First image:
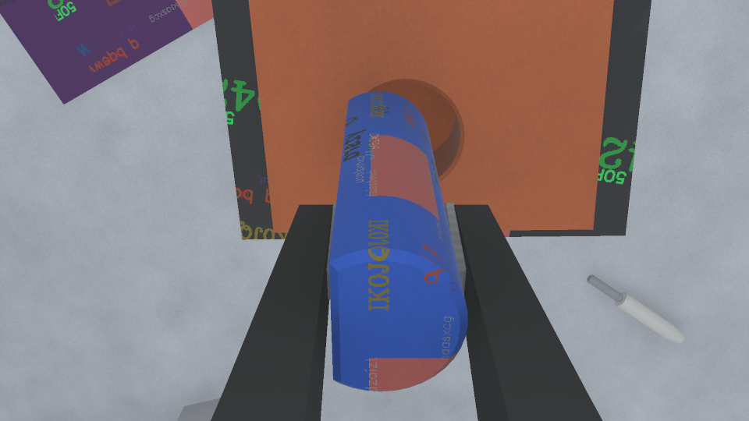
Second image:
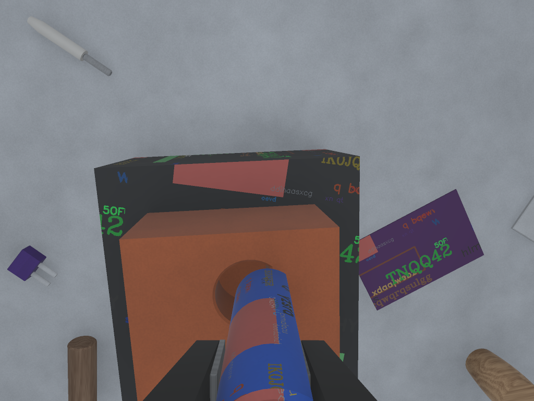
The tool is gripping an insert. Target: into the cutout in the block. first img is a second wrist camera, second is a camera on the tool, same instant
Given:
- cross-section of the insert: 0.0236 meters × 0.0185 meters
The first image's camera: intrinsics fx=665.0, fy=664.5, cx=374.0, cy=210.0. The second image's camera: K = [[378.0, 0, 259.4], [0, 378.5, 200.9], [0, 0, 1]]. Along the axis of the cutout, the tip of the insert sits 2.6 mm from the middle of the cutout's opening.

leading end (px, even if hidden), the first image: [378, 138]
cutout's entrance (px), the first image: [405, 137]
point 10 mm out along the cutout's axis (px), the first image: [404, 150]
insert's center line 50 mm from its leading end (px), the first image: [379, 242]
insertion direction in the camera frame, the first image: [0.07, -0.38, 0.92]
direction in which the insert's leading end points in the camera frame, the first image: [0.00, -0.44, 0.90]
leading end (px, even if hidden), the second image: [267, 298]
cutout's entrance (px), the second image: [249, 295]
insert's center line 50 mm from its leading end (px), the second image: [270, 376]
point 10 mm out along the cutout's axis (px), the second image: [251, 307]
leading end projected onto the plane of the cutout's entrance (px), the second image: [266, 295]
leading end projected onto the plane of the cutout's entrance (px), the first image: [378, 135]
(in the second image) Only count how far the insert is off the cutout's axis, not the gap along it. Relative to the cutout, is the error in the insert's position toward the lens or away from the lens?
Away from the lens
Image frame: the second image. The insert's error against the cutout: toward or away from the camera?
Away
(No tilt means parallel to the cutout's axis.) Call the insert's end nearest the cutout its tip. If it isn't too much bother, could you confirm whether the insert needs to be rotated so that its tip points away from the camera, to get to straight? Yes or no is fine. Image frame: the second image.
No
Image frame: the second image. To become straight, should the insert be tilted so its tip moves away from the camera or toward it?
It should be tilted so its tip moves toward the camera.
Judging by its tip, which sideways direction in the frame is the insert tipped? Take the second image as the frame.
Right
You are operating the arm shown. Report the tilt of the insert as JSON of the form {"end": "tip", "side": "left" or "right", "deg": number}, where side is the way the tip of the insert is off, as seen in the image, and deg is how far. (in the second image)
{"end": "tip", "side": "right", "deg": 3.3}
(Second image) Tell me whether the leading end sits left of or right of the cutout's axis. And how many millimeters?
right, 6.2 mm
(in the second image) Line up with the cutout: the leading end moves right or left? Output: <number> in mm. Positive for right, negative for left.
-6.2
